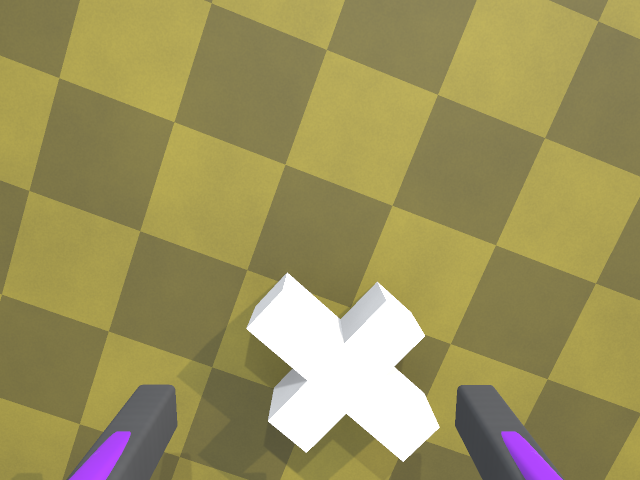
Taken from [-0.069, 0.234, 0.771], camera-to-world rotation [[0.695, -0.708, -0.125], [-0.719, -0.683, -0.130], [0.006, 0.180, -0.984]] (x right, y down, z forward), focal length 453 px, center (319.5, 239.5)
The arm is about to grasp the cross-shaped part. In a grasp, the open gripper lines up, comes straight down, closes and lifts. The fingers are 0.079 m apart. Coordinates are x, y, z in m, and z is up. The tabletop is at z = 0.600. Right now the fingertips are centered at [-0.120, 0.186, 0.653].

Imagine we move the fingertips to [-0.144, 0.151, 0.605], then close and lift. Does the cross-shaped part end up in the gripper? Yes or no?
No

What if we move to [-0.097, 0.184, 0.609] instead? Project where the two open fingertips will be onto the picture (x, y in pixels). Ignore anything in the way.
[255, 305] and [466, 305]

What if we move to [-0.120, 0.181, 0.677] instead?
[161, 474] and [499, 474]

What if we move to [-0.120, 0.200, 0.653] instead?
[137, 373] and [420, 373]

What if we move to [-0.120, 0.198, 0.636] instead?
[164, 353] and [414, 353]

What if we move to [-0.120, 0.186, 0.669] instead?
[156, 442] and [475, 442]

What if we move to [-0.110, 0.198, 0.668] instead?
[145, 383] and [469, 383]
